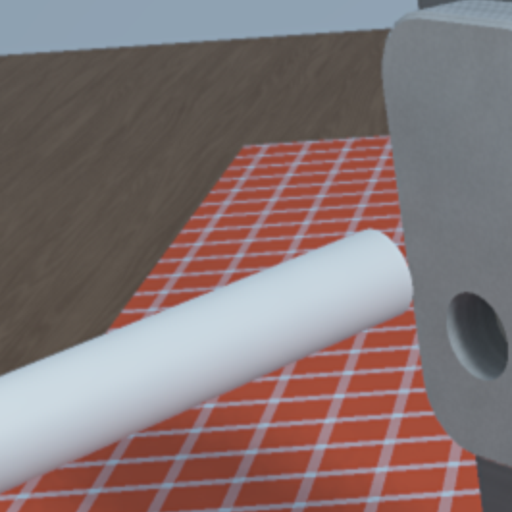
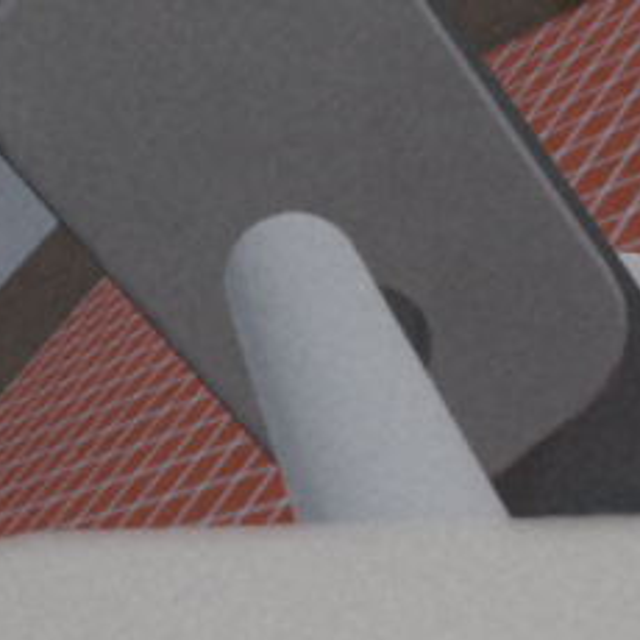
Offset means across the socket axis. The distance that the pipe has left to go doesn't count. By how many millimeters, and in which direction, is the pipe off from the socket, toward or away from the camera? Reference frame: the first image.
6.1 mm toward the camera
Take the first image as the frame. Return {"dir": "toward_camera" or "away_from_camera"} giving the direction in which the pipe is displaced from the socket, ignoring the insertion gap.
{"dir": "toward_camera"}
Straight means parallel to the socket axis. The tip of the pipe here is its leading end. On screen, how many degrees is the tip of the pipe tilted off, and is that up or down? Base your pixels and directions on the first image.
3.2°, up
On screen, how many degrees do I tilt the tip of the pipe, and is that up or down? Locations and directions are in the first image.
3.2°, down
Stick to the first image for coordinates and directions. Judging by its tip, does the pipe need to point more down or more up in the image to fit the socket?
down
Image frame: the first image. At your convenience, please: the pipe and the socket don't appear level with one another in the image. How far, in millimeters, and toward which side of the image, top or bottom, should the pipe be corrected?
Toward the bottom, 14.7 mm
